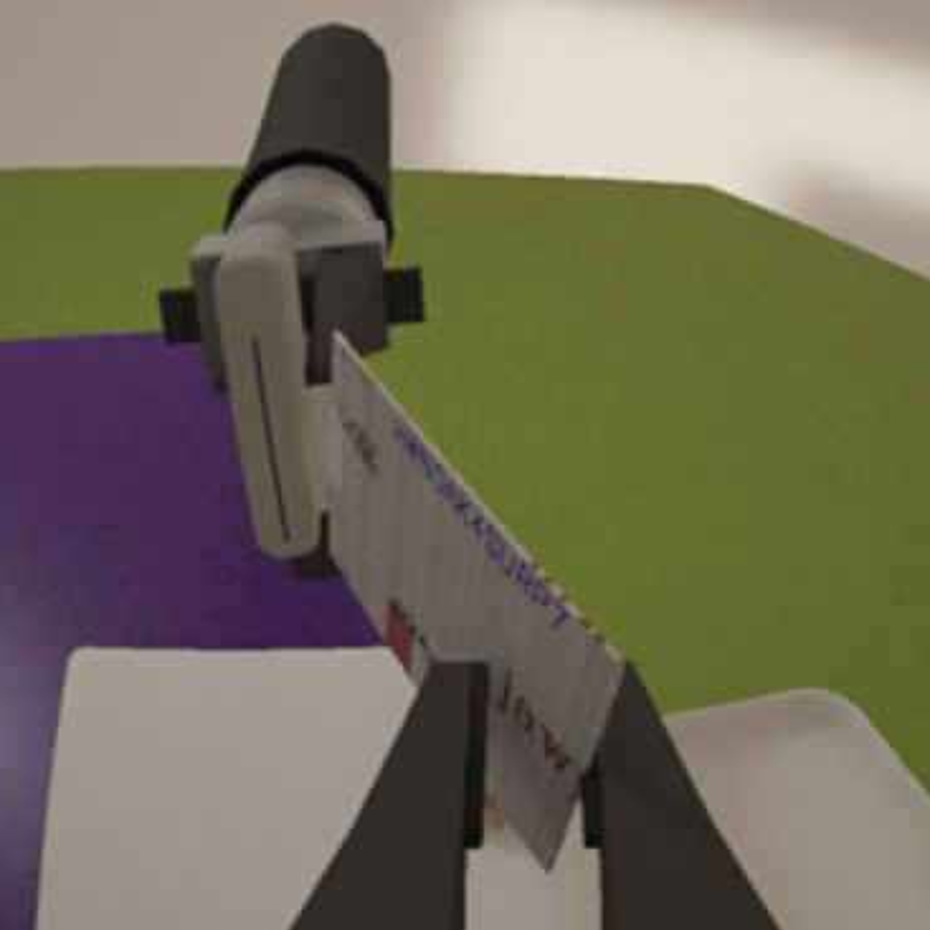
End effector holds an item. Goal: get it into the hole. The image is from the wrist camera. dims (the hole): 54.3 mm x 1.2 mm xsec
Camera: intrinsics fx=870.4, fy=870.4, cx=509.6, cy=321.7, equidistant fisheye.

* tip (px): (331, 450)
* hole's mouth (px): (270, 445)
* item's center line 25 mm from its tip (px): (384, 527)
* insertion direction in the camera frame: [-0.17, -0.32, 0.93]
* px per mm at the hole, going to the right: 4.2
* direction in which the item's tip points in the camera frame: [-0.53, -0.44, 0.73]
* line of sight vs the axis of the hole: 27°
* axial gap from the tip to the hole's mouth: 31 mm
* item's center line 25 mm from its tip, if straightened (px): (330, 515)
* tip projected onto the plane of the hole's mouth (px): (334, 390)
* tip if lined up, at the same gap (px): (259, 511)
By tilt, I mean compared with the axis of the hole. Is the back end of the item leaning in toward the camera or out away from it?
away
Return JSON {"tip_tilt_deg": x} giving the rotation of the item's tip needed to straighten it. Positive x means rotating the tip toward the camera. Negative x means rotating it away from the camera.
{"tip_tilt_deg": -7}
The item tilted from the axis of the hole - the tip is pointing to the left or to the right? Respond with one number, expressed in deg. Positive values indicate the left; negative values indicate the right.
24
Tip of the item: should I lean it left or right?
Right.
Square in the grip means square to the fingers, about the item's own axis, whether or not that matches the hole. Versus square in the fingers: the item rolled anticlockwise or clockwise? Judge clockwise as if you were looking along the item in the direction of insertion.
clockwise
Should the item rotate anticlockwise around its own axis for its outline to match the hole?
yes
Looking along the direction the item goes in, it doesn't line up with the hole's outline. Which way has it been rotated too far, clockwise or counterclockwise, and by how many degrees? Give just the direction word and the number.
clockwise 6
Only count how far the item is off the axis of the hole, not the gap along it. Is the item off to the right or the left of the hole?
It's off to the right.
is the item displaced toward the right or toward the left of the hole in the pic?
toward the right
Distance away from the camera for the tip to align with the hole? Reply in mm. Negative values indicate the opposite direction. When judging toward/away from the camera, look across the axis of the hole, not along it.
16
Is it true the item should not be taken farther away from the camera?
No
